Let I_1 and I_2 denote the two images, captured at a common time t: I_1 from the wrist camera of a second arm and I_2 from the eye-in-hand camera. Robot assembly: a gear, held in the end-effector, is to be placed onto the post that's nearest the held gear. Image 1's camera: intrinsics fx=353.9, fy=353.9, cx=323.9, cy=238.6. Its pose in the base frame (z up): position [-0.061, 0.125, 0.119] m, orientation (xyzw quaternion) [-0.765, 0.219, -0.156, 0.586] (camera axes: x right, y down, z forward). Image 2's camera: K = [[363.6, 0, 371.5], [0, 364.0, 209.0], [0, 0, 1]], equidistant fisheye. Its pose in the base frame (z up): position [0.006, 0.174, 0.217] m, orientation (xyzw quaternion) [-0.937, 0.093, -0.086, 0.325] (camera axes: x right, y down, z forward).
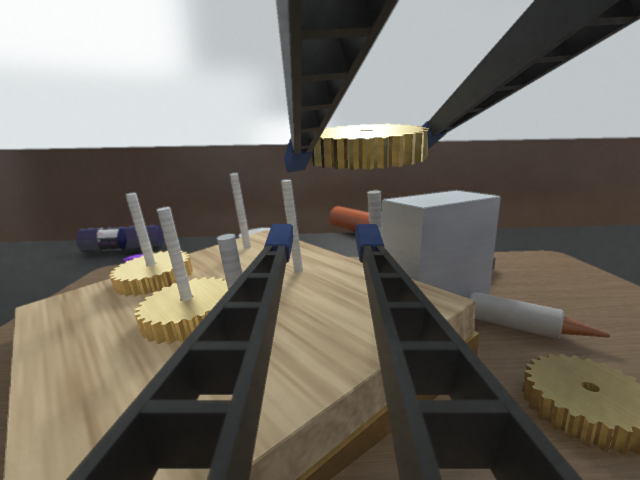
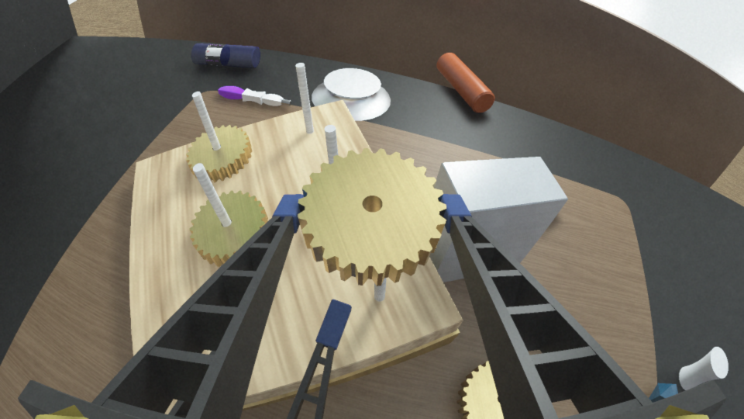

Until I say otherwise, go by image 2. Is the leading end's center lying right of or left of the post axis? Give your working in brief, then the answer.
Leading end at (371, 220), post at (382, 238)
Gap along the axis ≈ 16.3 mm
Pushed straight on, it lands at (371, 243)
Its miss has a component of 10.5 px left
Scale that way ≈ 2.47 px/mm
Offset = 10.5 / 2.47 = 4.3 mm
So: Left
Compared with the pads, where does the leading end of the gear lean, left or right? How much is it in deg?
2° left
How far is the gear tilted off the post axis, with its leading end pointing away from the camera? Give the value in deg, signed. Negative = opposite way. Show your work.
Leading end at (371, 220)
10 mm back along its center line: (372, 205)
If it were straight, that would be at (371, 203)
The difference has a component of 1.6 px towards the camera
At about 2.32 px/mm, that's 1.6 / 2.32 = 0.7 mm
Its back end leans asin(0.7 / 10) = 4° that way, so its leading end points away from the camera
So: 4
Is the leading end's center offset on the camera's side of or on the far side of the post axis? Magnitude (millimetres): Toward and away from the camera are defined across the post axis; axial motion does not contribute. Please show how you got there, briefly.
Image 2: leading end at (371, 220), post at (382, 238)
Image 1: leading end at (365, 157), post at (374, 192)
Let g be the gap along the axis, d the offset away from image 2's camera, and s the offset to the right in image 2
s ≈ -4.3 mm
In image 2 it looks 6.2 mm out along the axis: 0.53 g + 0.85 d + 0.02 s = 6.2
In image 1 it looks 15.0 mm out along the axis: 0.98 g + 0.2 d + 0.09 s = 15.0
Solving: g = 16.3 mm, d = -2.7 mm
So: 2.7 mm to the camera's side
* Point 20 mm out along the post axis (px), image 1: (371, 147)
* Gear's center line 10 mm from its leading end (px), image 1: (365, 133)
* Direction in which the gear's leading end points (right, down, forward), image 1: [0.05, 0.92, 0.38]
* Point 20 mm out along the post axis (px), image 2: (383, 208)
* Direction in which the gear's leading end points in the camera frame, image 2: [-0.03, 0.54, 0.84]
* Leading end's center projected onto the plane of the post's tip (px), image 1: (367, 194)
